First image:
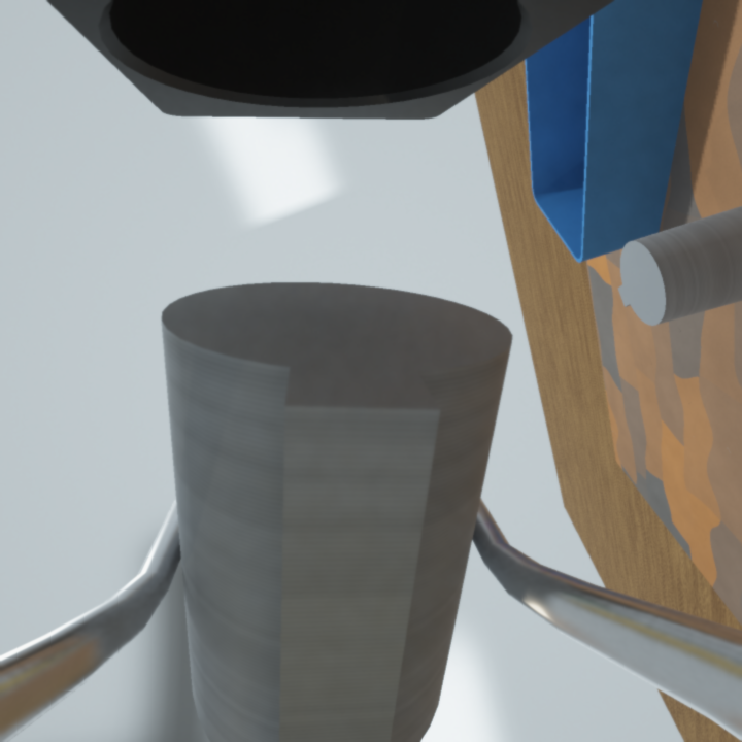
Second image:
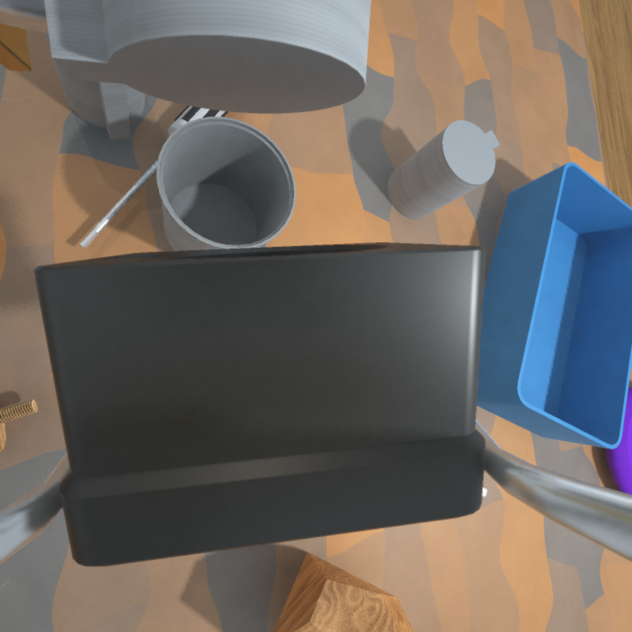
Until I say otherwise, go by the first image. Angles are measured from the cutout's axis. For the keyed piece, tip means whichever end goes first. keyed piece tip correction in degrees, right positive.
-5
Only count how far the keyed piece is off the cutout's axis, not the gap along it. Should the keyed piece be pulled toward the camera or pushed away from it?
pushed
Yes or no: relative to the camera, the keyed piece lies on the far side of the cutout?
No
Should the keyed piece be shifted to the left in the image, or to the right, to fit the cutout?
It should be shifted to the left.
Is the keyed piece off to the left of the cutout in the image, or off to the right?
It's off to the right.
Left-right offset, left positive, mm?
-1 mm
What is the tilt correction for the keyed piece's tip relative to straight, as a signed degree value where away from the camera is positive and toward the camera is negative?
+3°
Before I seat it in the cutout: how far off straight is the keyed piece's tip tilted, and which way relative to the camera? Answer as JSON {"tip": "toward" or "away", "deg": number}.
{"tip": "toward", "deg": 3}
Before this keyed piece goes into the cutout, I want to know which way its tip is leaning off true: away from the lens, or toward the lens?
Toward the lens
